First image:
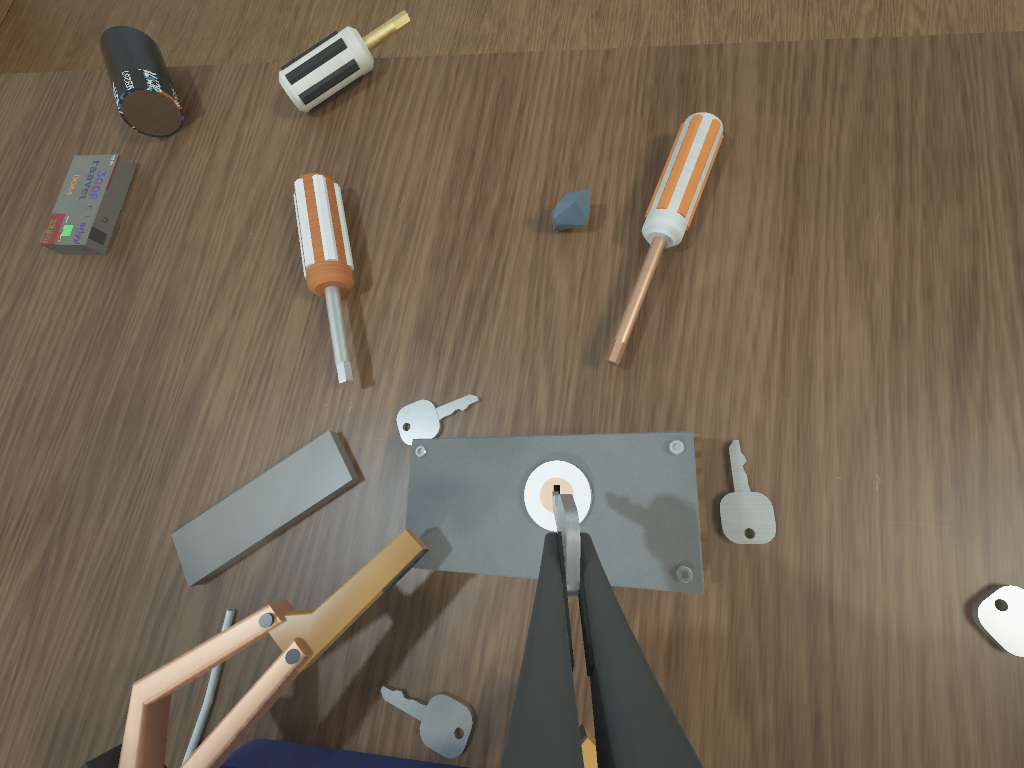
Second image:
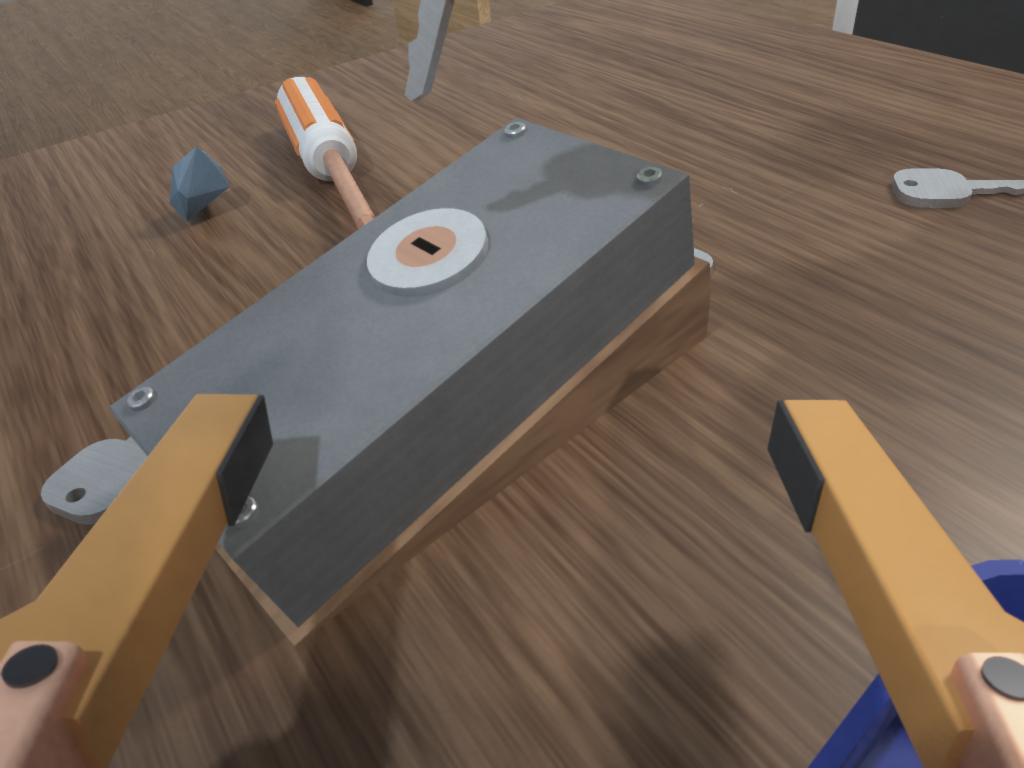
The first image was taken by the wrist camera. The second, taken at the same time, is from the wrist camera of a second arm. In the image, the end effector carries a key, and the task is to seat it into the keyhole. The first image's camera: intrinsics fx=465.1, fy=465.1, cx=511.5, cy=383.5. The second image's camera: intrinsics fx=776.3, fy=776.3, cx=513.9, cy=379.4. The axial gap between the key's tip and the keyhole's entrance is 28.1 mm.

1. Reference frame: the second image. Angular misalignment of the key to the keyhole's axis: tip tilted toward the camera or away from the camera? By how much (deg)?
Away, 10°
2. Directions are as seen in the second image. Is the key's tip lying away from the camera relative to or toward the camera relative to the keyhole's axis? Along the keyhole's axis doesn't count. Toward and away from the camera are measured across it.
Away
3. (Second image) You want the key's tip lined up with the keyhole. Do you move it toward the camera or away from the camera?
Toward
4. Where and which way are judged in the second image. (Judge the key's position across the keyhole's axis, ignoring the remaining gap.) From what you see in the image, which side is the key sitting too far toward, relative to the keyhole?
The right
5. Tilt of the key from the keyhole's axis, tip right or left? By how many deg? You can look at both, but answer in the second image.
Left, 29°
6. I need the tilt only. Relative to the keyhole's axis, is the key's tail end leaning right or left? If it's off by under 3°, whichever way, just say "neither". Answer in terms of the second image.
Right
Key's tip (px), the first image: (555, 494)
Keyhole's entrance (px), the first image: (556, 495)
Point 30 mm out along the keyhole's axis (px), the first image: (528, 492)
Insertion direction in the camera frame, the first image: [0.37, 0.24, 0.90]
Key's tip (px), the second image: (411, 97)
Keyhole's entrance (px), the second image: (425, 246)
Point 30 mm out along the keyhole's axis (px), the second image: (373, 108)
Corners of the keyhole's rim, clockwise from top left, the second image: (410, 243), (419, 236), (441, 248), (432, 255)
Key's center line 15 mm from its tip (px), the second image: (431, 15)
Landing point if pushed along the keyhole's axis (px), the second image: (454, 225)
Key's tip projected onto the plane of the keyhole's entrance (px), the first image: (577, 496)
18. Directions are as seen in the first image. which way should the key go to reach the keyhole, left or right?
left
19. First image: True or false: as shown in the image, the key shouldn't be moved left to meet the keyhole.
False
